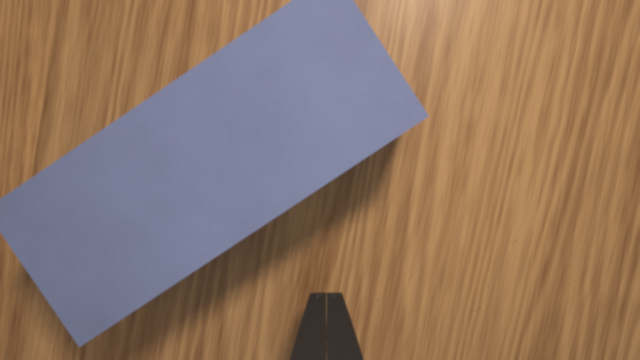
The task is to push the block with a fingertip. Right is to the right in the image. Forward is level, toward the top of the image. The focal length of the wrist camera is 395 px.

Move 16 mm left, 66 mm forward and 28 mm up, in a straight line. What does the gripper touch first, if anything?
The block

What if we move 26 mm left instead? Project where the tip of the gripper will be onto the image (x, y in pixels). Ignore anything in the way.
(262, 305)

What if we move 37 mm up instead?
(326, 347)
